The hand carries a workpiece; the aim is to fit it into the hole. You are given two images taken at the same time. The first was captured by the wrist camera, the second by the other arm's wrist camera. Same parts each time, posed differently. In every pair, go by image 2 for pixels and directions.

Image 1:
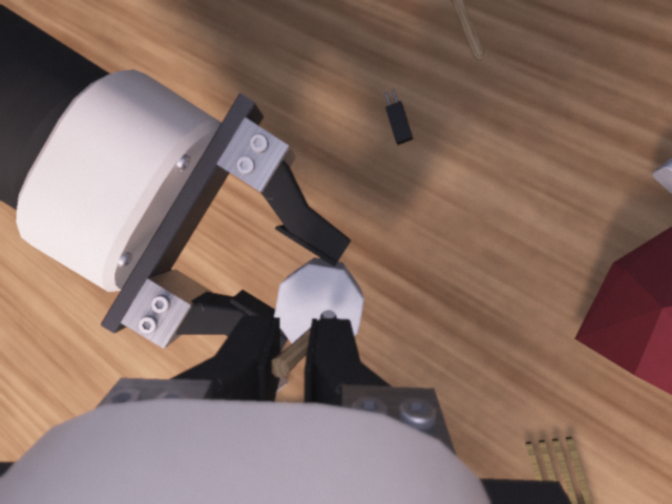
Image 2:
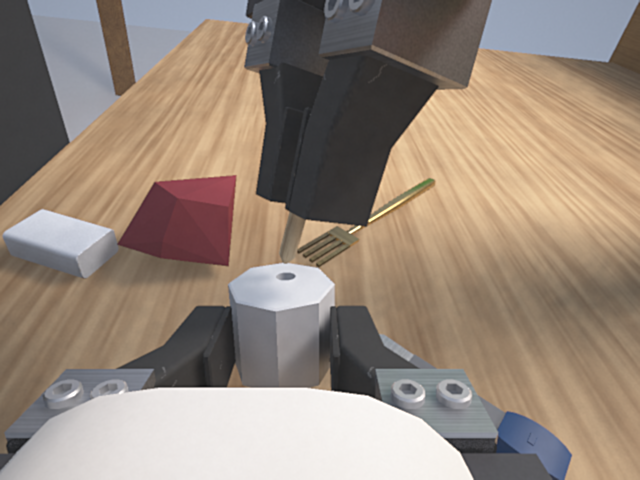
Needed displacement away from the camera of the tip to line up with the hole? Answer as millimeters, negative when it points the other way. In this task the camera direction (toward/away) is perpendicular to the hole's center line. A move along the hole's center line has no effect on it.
0.0
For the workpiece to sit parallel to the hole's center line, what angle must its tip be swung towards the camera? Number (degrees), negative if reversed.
14.0

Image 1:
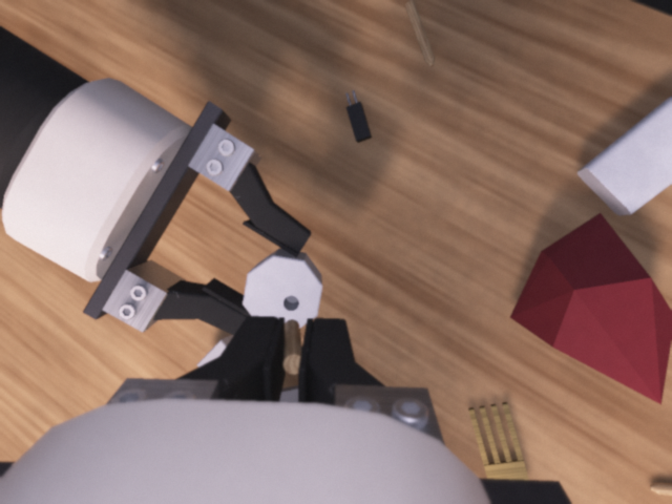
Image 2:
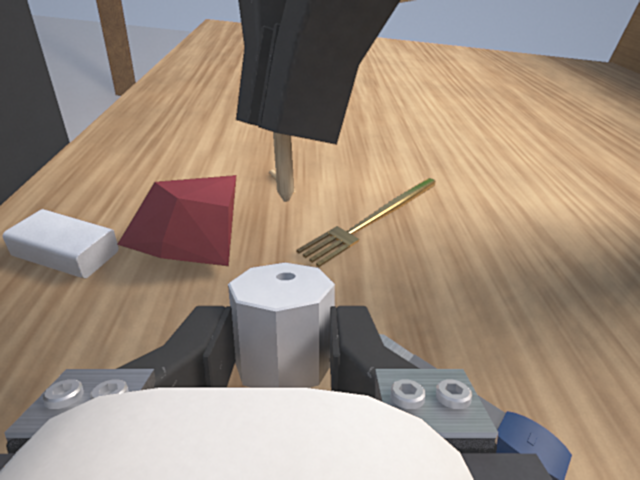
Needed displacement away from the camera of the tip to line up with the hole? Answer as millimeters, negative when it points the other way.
-1.9
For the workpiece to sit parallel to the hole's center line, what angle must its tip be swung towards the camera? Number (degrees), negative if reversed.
-3.4

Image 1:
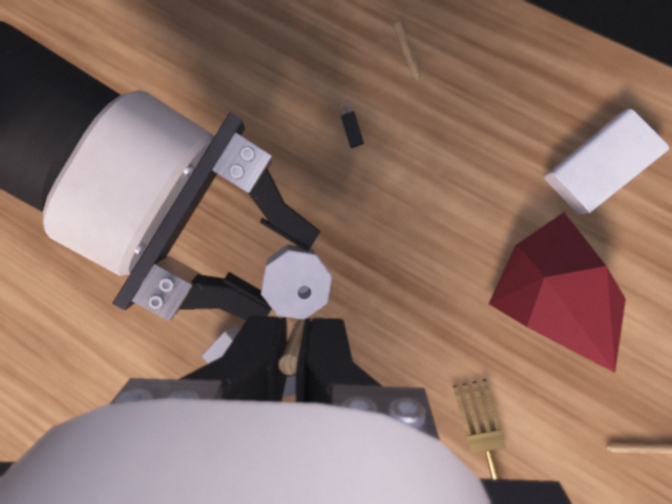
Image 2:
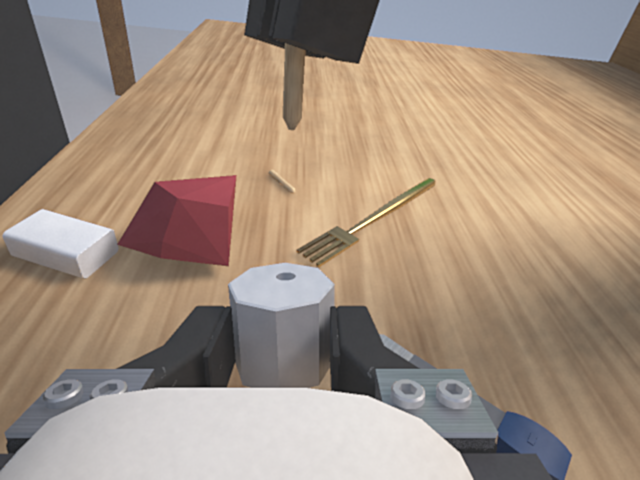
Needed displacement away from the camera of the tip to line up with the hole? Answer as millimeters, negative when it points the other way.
2.0
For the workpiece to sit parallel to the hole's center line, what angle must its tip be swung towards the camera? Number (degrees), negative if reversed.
7.1
